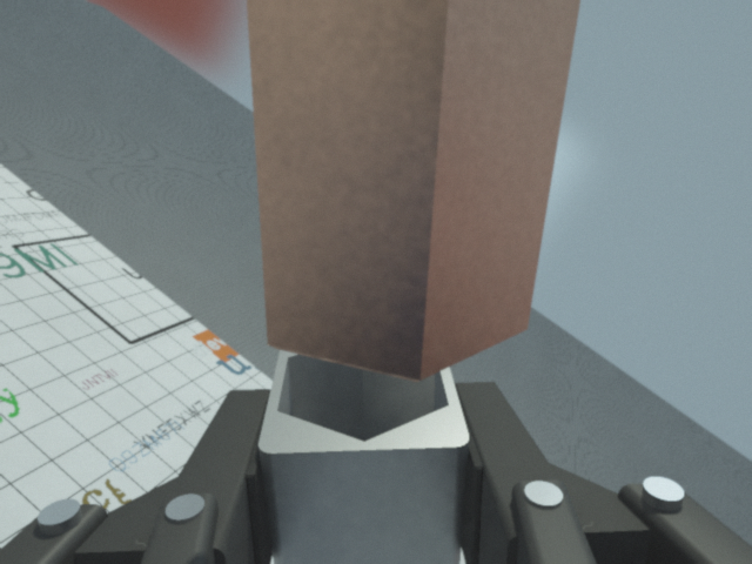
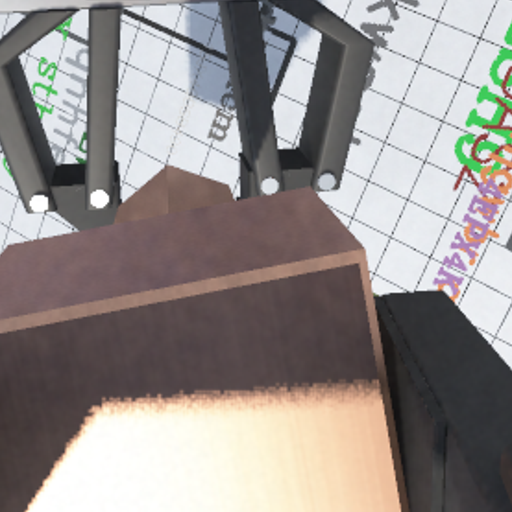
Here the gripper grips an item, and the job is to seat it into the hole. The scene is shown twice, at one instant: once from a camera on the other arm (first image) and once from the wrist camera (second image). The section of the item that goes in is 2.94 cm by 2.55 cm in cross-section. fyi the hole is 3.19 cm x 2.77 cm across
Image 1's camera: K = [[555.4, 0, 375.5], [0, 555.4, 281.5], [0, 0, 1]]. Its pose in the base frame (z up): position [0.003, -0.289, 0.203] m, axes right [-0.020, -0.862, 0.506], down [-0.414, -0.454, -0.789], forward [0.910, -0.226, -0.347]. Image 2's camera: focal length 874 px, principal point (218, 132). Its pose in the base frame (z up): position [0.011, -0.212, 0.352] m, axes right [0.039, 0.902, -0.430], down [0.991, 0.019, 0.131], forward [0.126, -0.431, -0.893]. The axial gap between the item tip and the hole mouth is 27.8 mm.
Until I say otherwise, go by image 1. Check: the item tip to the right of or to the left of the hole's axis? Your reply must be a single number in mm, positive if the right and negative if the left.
4
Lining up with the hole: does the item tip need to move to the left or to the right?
left
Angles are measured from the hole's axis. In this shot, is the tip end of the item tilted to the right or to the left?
It's tilted to the left.
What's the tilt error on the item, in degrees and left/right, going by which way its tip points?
2° left
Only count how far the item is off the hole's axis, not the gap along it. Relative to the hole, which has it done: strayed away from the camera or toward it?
toward
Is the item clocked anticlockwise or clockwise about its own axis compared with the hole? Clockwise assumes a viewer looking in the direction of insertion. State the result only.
anticlockwise
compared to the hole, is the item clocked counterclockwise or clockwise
counterclockwise
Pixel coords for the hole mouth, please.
(362, 379)
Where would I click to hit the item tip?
(388, 309)
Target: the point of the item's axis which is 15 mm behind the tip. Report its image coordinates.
(393, 172)
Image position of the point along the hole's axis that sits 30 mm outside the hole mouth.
(358, 213)
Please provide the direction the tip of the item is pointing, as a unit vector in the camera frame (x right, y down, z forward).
[-0.03, 0.91, 0.41]
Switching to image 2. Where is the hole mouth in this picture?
(191, 302)
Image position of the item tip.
(179, 225)
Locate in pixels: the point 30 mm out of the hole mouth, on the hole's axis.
(200, 342)
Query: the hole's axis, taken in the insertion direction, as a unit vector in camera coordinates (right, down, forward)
[-0.10, -0.12, 0.99]
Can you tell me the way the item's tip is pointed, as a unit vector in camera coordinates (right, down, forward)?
[-0.06, -0.12, 0.99]
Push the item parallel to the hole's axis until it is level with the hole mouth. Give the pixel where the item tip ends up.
(173, 201)
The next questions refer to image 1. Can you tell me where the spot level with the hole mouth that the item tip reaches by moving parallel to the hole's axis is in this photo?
(388, 500)
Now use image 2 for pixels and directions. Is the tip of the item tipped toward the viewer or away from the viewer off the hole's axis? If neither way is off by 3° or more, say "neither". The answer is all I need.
neither
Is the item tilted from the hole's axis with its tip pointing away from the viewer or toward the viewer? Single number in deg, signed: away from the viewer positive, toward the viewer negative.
1
